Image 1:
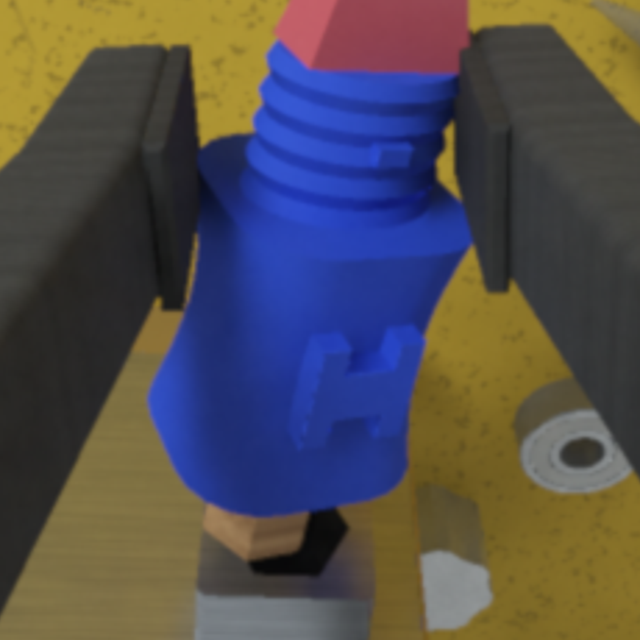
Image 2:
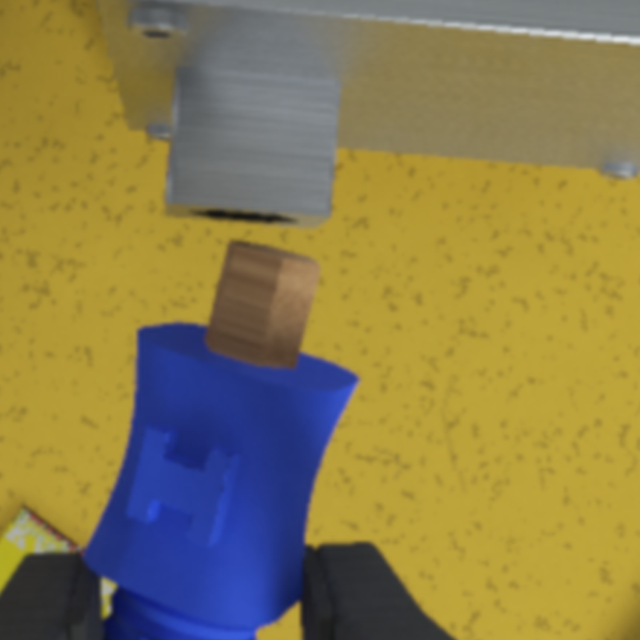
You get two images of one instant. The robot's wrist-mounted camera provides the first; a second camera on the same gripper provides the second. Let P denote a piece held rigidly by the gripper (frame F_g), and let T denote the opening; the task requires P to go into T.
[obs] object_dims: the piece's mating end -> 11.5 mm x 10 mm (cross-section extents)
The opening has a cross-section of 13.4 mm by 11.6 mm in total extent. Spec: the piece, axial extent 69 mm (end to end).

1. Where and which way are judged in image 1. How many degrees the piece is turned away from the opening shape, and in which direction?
23° counterclockwise
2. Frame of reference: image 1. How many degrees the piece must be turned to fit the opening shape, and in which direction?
23° clockwise
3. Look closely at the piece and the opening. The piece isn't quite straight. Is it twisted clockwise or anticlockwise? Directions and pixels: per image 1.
anticlockwise
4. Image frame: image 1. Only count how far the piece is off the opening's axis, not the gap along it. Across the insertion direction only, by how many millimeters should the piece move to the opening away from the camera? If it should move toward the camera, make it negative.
+2 mm
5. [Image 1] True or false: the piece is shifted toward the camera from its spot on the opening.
True
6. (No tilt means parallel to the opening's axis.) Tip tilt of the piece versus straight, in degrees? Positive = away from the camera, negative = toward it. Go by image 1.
-11°
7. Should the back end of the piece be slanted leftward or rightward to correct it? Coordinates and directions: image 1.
It should be slanted leftward.
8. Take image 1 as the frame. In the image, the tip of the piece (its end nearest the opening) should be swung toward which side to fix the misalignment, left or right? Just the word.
right
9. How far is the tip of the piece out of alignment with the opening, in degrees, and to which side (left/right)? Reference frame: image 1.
8 degrees, left
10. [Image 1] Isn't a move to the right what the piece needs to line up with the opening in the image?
Yes
